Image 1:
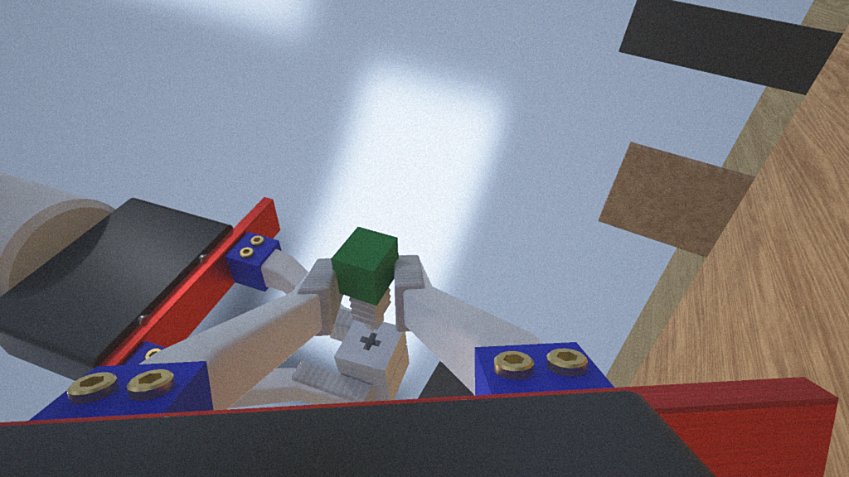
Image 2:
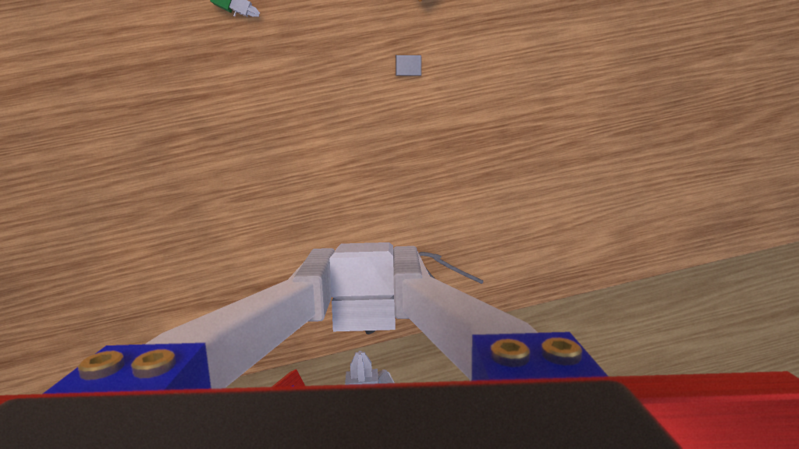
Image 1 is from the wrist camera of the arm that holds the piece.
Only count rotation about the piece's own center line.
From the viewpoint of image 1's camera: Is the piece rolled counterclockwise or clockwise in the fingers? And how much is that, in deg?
Clockwise, 26°
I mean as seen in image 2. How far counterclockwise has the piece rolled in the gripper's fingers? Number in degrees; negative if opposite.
+26
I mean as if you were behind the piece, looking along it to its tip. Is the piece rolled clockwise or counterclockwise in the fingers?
Clockwise
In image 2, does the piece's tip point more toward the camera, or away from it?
Toward
